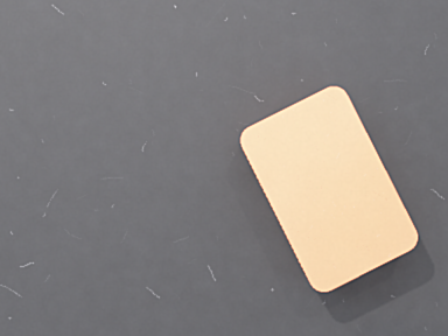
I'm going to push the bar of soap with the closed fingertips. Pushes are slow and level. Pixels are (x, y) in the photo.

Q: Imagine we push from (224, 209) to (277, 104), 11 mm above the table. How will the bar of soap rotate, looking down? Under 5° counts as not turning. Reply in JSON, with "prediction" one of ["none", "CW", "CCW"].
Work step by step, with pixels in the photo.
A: In the photo, it goes mostly up.
The center of mass is at (325, 188).
The push's line passes left of the center of mass.
Pushing up, left of the center of mass, turns it clockwise.
Answer: {"prediction": "CW"}
